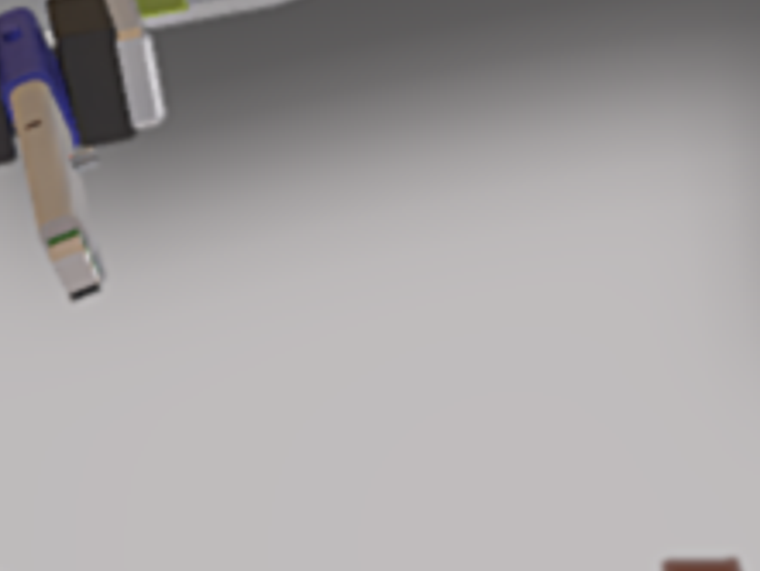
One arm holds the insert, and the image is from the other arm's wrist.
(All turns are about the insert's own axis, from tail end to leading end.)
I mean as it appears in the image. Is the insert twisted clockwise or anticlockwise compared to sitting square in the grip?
Anticlockwise
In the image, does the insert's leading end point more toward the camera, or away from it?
Toward
